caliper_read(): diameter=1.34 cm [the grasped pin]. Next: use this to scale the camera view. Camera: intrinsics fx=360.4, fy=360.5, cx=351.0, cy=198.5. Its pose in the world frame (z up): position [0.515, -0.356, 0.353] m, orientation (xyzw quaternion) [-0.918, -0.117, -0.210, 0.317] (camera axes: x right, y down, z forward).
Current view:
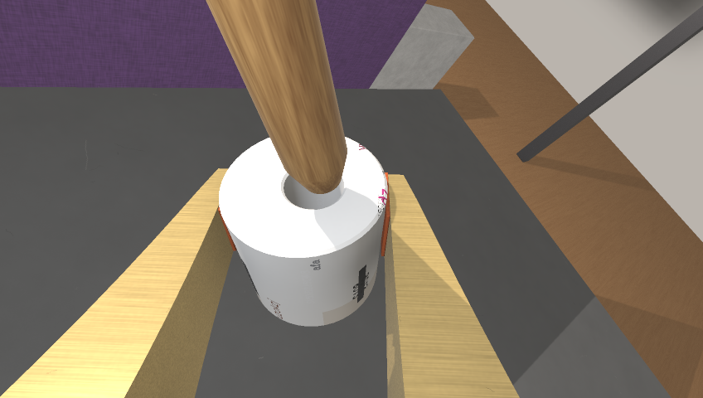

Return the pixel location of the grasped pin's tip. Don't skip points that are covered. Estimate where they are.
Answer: (322, 177)
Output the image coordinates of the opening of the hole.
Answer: (313, 183)
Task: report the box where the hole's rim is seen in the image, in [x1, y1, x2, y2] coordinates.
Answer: [283, 162, 344, 207]
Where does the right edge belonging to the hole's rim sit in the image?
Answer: (344, 181)
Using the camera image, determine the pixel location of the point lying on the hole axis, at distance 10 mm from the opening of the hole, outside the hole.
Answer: (310, 152)
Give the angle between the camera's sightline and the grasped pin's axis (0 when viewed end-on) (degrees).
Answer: 39°
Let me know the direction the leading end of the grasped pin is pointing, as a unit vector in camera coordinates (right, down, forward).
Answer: [0.13, 0.54, 0.83]
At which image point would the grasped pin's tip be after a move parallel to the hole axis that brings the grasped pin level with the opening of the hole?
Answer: (323, 190)
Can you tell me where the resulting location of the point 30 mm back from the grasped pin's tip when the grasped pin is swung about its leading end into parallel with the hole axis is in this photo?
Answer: (312, 47)
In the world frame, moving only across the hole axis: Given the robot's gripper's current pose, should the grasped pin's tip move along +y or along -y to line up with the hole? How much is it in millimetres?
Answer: +y, 1.8 mm
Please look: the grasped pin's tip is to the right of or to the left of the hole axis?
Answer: right
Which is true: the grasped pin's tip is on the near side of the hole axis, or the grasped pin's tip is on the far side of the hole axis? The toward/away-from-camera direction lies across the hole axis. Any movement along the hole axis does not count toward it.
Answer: near side
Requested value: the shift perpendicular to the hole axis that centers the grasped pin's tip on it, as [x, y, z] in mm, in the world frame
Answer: [-2.2, 1.8, -1.1]
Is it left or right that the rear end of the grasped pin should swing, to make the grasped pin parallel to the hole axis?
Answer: right
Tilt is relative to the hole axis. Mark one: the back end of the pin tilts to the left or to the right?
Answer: left
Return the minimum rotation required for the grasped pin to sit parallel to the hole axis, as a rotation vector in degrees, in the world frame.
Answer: [-6, 8, -3]
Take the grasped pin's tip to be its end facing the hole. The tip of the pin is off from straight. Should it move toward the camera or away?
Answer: toward
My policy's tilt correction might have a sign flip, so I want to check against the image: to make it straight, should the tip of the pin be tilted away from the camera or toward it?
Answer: The tip should be tilted toward the camera.
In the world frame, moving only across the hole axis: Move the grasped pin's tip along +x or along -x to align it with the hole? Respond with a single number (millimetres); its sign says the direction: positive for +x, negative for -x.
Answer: -2.2
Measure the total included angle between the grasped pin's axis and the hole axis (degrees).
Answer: 10°
